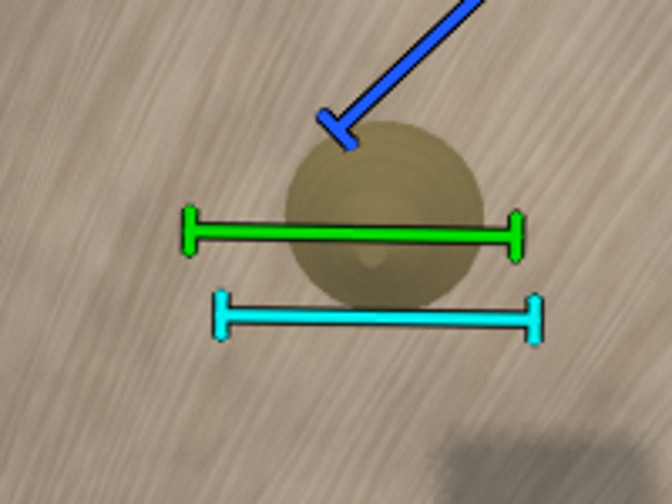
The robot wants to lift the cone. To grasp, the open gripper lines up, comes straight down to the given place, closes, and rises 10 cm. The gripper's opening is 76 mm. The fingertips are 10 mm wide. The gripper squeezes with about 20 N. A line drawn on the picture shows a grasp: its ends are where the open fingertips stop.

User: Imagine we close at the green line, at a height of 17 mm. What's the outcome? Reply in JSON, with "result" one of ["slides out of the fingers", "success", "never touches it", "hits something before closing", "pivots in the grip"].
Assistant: {"result": "slides out of the fingers"}
